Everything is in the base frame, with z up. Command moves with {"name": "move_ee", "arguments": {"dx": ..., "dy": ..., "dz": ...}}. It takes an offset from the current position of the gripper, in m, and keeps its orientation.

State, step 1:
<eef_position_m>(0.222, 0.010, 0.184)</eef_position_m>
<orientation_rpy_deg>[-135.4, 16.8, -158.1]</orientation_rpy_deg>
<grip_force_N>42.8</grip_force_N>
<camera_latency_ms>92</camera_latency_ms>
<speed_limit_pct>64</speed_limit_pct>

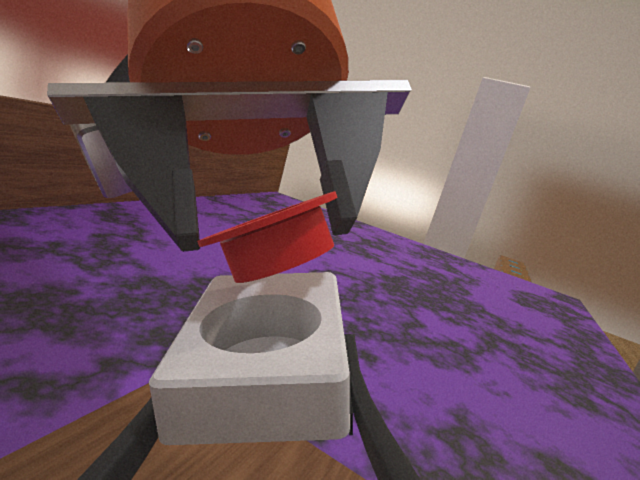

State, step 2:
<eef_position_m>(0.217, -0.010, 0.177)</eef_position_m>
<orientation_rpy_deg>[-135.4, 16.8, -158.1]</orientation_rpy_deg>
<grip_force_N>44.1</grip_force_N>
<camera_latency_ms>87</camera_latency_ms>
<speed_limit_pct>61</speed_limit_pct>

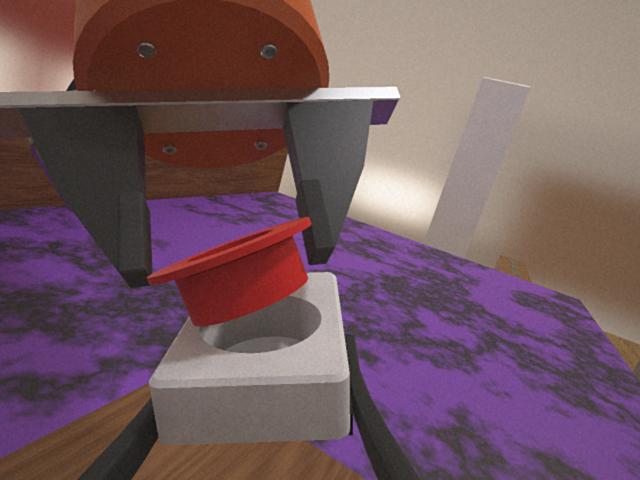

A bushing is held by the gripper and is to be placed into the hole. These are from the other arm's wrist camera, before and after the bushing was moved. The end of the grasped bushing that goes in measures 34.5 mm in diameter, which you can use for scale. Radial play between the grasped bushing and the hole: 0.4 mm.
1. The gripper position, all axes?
(0.217, -0.010, 0.177)
